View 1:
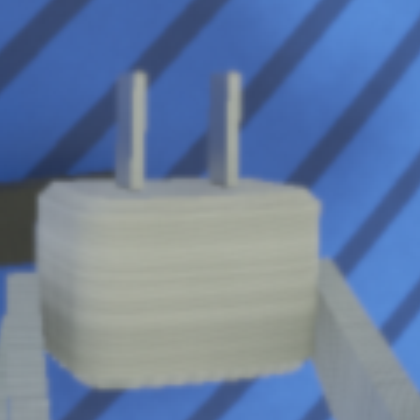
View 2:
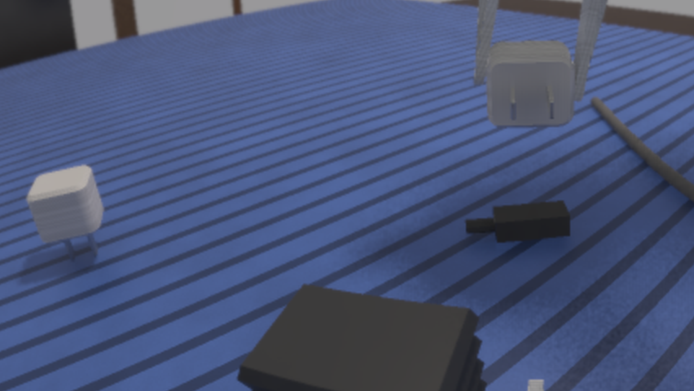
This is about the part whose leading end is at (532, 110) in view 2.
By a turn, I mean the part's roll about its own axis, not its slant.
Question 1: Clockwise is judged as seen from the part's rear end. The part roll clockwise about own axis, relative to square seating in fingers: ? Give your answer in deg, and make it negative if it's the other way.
+12
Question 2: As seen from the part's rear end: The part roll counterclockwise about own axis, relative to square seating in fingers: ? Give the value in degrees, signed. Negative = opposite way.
-12
